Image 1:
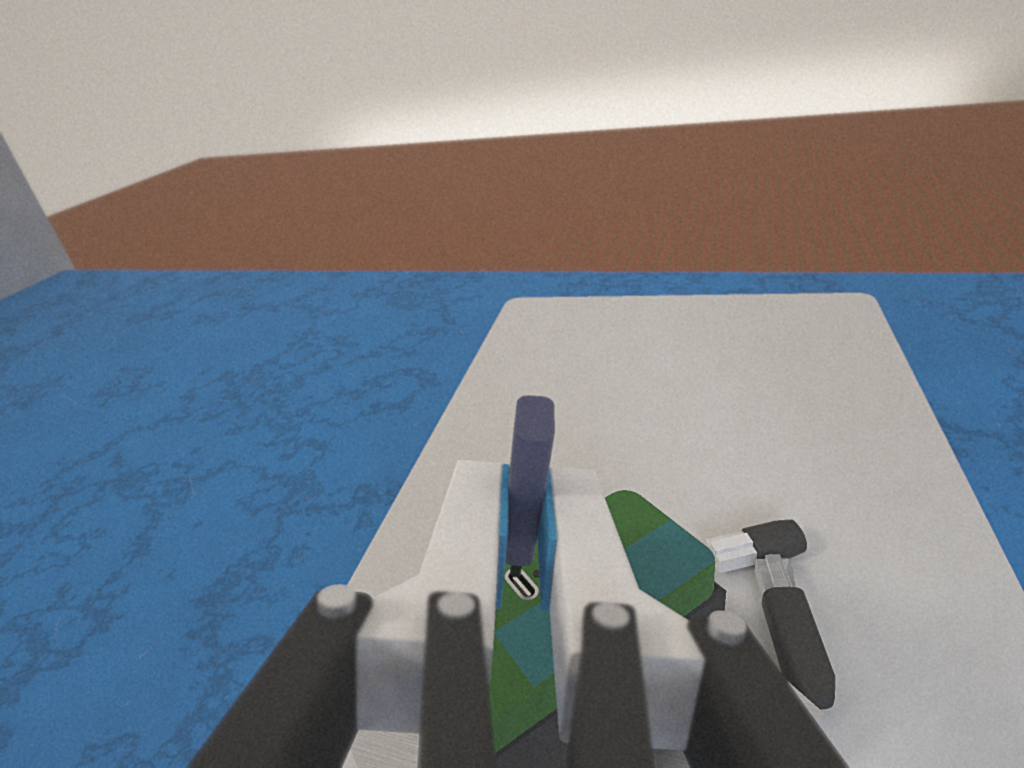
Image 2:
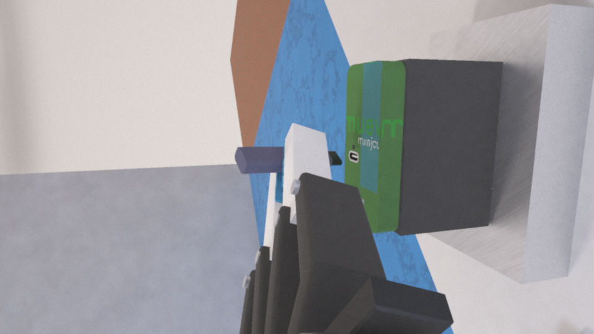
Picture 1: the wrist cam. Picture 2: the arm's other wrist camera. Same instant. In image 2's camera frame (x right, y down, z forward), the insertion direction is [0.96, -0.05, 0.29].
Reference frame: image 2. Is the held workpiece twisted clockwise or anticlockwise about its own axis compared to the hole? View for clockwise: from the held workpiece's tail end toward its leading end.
Clockwise
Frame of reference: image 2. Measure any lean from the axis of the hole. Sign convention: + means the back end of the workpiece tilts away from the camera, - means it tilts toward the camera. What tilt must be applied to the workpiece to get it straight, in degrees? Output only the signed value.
+16
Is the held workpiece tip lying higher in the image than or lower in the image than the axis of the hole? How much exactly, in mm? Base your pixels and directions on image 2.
0 mm
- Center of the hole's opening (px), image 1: (521, 583)
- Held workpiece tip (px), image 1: (516, 561)
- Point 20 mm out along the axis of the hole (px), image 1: (509, 522)
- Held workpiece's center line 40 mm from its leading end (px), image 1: (531, 446)
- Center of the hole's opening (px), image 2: (353, 156)
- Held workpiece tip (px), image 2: (337, 158)
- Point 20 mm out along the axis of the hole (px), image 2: (312, 158)
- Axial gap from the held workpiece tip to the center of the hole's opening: 8 mm
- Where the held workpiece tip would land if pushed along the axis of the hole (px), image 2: (353, 157)
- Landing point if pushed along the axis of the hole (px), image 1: (520, 584)
